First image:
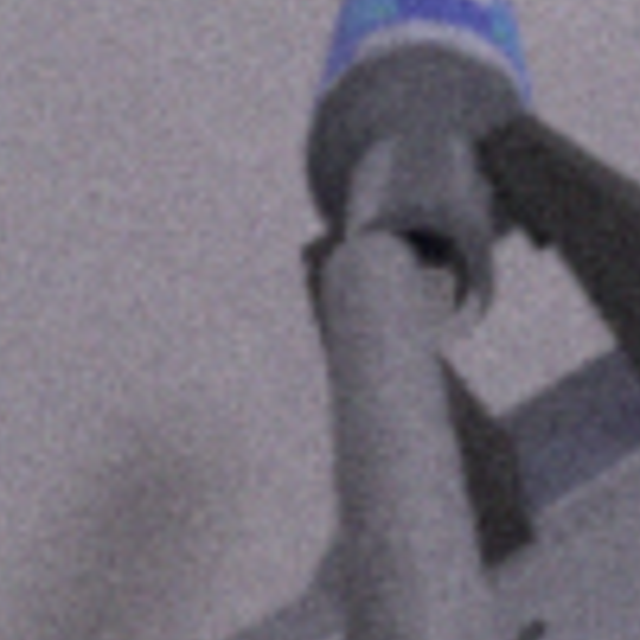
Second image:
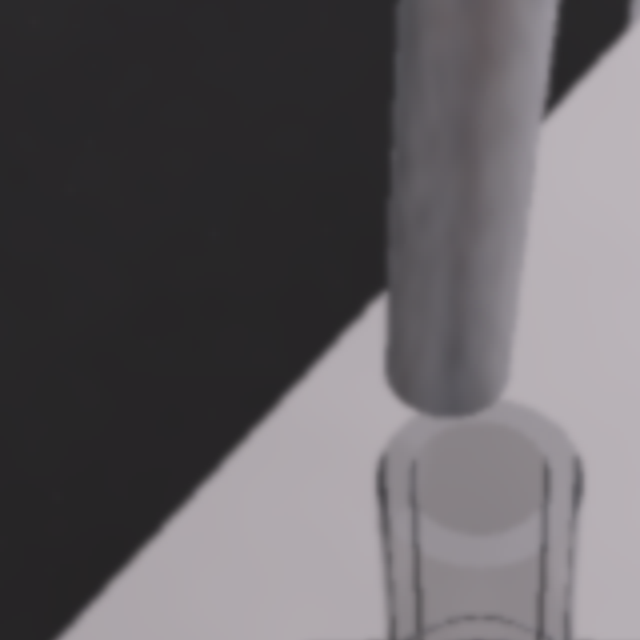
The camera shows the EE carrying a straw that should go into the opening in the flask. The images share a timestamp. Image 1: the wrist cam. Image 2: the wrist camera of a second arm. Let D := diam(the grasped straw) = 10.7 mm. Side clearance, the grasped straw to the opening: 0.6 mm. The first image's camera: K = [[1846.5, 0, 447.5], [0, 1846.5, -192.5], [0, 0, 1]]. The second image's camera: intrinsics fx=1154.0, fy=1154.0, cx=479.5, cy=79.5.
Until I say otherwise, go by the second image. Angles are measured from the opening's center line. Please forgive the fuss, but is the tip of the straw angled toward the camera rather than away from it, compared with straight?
No

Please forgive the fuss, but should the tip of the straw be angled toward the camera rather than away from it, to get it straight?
Yes

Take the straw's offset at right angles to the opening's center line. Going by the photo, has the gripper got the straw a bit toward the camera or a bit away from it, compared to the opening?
A bit away from the camera, 4.9 mm.

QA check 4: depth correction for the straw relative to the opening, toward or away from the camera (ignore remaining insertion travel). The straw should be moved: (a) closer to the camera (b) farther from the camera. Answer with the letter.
a

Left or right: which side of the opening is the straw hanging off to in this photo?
left

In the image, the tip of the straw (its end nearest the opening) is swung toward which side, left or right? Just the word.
left

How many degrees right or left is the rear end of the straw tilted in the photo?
4° right.
